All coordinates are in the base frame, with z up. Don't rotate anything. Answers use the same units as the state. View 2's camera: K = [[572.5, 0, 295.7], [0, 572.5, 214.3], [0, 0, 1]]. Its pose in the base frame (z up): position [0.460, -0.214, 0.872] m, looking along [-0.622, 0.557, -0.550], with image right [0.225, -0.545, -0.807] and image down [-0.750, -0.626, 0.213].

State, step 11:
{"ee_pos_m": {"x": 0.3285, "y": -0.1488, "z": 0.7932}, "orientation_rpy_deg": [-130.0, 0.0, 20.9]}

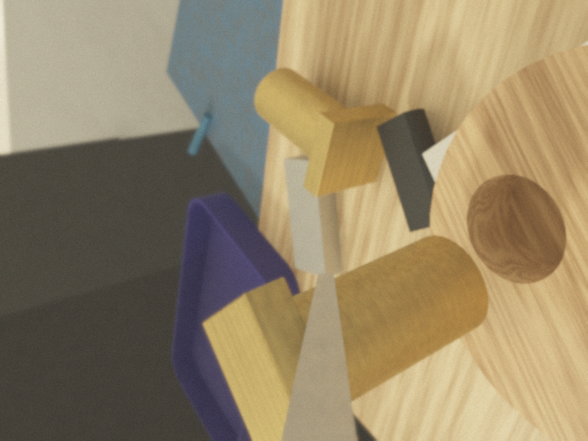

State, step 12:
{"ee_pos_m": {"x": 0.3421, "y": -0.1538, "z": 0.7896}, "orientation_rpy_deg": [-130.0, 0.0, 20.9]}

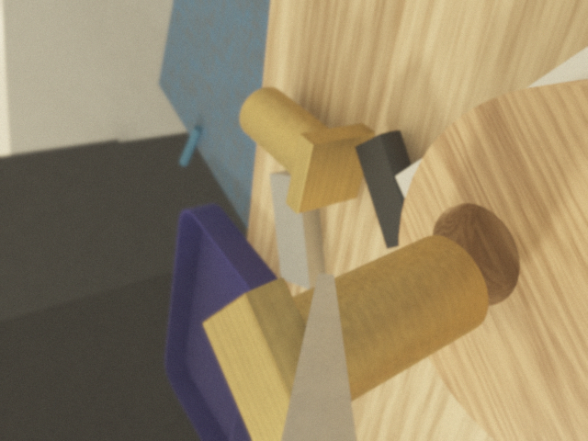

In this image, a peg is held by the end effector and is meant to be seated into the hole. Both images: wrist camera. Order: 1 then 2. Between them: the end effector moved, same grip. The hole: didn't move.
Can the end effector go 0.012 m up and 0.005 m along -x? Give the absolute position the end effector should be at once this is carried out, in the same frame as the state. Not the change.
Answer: {"x": 0.3371, "y": -0.1538, "z": 0.8016}
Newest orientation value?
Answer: [-130.0, 0.0, 20.9]
